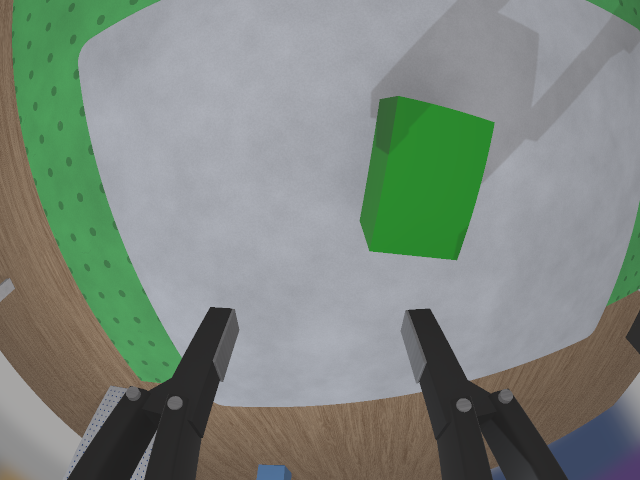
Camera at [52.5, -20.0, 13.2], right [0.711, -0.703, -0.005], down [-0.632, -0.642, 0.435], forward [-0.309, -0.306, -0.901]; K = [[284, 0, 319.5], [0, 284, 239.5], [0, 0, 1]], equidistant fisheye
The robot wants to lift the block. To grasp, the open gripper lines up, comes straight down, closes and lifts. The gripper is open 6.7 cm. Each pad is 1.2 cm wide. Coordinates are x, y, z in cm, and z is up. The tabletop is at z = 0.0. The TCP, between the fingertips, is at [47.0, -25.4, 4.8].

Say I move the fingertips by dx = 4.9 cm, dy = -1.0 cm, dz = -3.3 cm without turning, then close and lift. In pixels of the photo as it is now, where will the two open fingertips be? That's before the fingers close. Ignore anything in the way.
[338, 225] and [472, 228]

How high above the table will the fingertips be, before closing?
1.5 cm

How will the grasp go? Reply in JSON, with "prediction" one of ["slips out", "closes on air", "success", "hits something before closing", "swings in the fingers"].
{"prediction": "success"}
